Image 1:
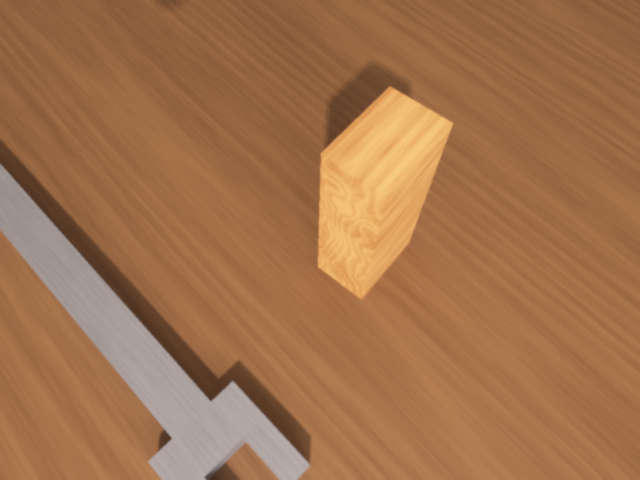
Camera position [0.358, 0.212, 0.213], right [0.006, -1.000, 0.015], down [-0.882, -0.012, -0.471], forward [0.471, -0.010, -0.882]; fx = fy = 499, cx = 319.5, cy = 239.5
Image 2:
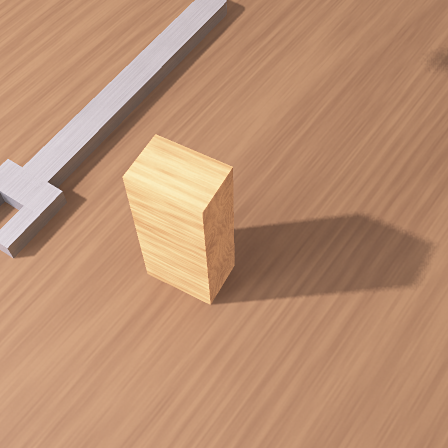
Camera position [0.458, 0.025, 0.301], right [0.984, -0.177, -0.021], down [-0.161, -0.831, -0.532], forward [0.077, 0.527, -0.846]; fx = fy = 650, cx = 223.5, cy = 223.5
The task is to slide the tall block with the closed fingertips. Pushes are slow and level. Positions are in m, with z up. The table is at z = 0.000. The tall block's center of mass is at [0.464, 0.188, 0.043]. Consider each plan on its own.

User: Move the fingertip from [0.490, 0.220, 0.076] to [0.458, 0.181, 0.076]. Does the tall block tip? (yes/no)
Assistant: yes

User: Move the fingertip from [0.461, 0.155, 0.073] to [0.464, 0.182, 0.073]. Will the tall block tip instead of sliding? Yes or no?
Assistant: Yes
